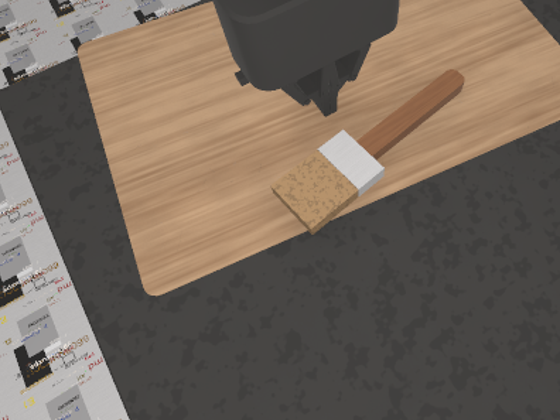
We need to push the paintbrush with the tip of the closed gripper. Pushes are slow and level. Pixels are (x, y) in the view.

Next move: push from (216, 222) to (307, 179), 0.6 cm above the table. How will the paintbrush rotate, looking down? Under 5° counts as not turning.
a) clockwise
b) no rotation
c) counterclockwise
b

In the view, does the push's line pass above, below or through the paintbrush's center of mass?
Through it

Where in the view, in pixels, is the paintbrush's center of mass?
(363, 152)

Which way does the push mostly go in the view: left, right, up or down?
right
